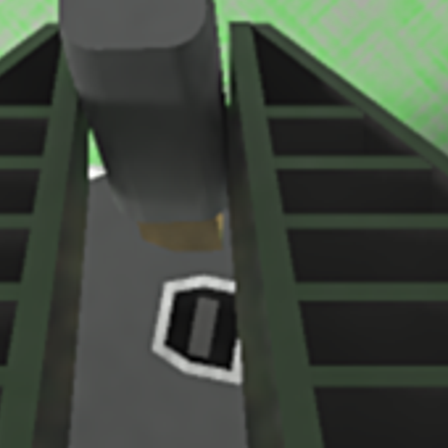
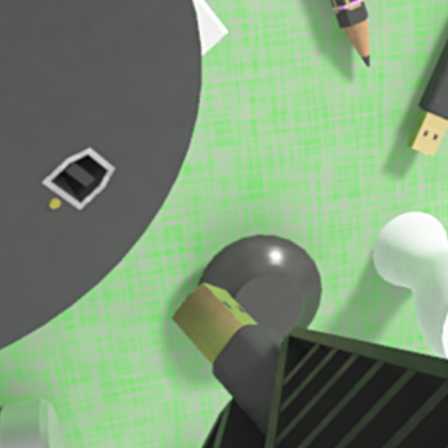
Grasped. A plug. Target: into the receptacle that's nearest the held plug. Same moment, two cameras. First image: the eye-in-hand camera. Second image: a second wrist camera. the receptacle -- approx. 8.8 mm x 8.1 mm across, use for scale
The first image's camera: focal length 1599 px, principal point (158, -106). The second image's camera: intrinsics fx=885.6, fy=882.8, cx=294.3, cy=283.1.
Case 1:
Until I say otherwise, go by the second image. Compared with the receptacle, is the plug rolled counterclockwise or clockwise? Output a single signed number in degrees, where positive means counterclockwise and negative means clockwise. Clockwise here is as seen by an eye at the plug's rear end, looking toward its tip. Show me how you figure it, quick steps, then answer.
Across its tip, its midline runs from (186, 321) to (213, 285)
Matched to the receptacle, that would run from (184, 320) to (216, 287)
So it's rolled about 11° counterclockwise
Final answer: 11

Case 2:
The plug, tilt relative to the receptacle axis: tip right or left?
Left

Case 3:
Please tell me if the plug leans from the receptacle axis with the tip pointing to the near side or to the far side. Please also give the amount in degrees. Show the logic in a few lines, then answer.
If it were straight, the plug would be seen about 54° from end-on
It's seen about 53° from end-on
Its rear end leans 54 - 53 = 1° to the near side, so its tip points to the far side
Final answer: 1 degree to the far side

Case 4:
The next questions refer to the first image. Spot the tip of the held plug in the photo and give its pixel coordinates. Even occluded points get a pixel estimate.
(182, 209)

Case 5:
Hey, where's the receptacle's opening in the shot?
(203, 325)

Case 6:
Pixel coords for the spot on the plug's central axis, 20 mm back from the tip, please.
(165, 134)

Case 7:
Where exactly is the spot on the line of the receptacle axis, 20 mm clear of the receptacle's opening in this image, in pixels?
(211, 280)

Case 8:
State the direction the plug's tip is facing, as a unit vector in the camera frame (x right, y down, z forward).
[0.08, 0.48, 0.88]

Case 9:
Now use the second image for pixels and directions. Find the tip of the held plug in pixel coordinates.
(200, 303)

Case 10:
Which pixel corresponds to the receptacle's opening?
(81, 177)

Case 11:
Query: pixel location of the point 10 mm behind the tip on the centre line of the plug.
(235, 342)

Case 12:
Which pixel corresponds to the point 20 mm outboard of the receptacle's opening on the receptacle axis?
(129, 246)

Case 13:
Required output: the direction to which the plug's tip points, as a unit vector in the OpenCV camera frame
[-0.60, -0.58, 0.55]

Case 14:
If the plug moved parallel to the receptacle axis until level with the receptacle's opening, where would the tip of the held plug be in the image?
(101, 166)

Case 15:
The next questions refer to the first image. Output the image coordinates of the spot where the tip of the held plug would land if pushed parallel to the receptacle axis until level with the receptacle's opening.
(172, 307)
